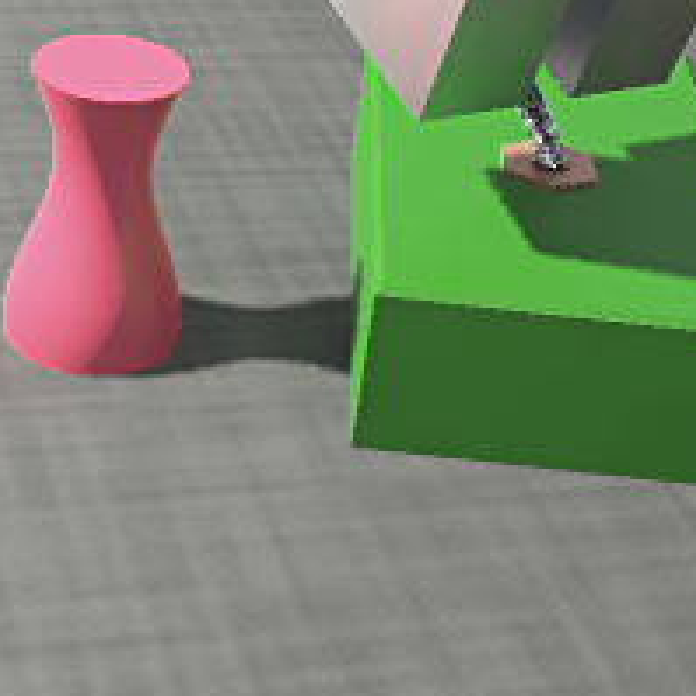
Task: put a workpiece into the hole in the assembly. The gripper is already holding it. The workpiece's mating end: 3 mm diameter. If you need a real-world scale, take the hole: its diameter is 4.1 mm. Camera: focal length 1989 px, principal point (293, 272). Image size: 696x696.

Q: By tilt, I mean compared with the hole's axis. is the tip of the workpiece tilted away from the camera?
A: yes
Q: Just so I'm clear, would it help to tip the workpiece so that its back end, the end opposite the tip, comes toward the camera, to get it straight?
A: No
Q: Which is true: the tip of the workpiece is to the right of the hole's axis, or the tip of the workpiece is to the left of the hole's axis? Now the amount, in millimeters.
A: 0 mm
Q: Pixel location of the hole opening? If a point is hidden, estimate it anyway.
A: (549, 162)
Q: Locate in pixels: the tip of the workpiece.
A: (553, 158)
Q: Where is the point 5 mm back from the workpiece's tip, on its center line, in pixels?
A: (540, 127)
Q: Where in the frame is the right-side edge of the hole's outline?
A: (567, 165)
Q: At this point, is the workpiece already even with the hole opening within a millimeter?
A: Yes
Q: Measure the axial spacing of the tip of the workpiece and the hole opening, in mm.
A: 1
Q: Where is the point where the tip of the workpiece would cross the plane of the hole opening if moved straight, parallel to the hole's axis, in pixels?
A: (552, 165)
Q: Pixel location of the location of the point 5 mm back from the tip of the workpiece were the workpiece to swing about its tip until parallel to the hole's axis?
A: (561, 119)
